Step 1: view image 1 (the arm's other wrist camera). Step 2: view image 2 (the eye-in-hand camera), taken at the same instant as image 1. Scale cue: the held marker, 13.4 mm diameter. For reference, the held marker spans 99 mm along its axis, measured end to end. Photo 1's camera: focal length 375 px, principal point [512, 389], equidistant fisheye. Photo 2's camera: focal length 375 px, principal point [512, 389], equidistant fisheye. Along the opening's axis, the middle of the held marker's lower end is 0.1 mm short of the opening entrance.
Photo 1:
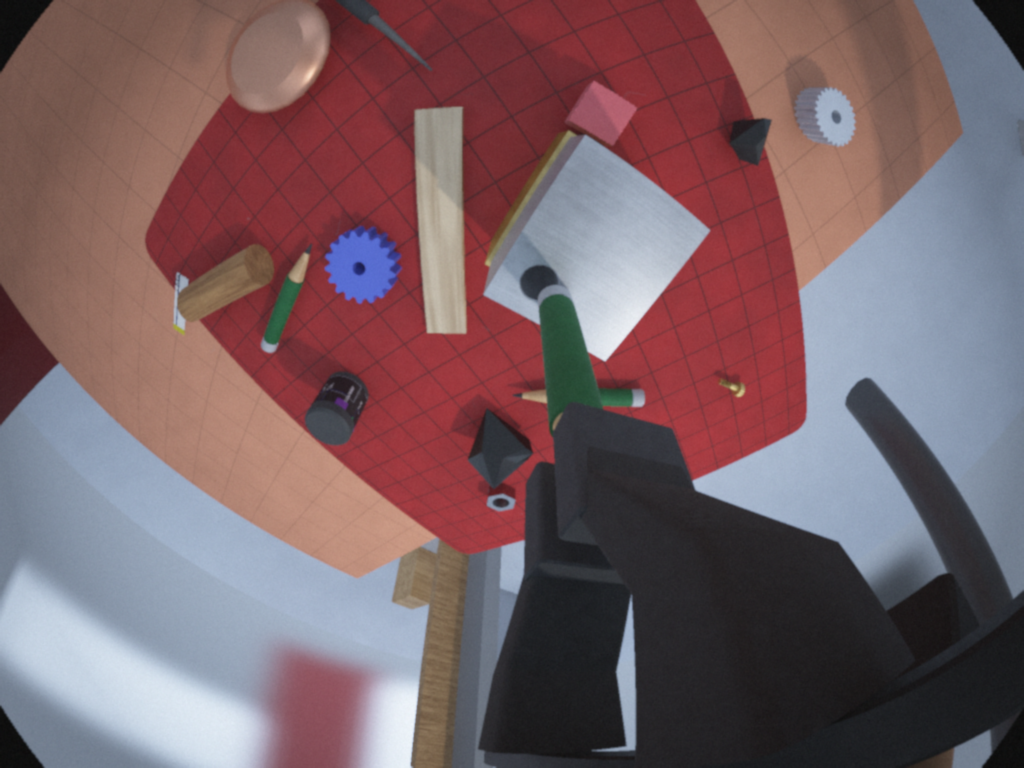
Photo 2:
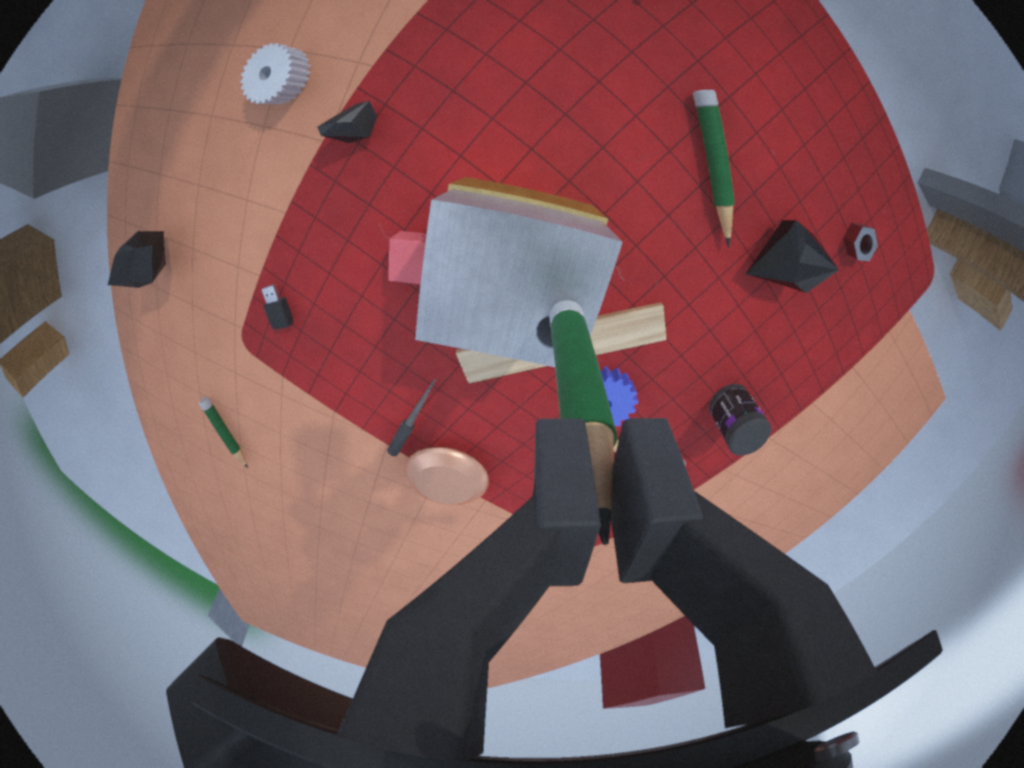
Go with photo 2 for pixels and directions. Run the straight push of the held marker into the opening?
Not yet. Move the held marker 5.9 mm left and 6.8 mm to the far side. Then guide it straight in.
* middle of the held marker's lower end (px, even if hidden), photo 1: [554, 300]
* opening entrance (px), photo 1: [539, 283]
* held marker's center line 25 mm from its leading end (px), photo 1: [560, 330]
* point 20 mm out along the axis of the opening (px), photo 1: [542, 305]
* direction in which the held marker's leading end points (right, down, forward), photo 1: [0.02, -0.61, 0.80]
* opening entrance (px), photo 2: [554, 332]
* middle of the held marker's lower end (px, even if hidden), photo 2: [566, 315]
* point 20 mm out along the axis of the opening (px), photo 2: [557, 357]
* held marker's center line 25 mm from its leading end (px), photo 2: [572, 345]
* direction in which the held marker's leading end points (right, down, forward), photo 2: [0.04, -0.59, 0.81]
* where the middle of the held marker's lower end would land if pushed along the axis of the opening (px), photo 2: [566, 314]
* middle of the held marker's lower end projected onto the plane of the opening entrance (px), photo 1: [554, 299]
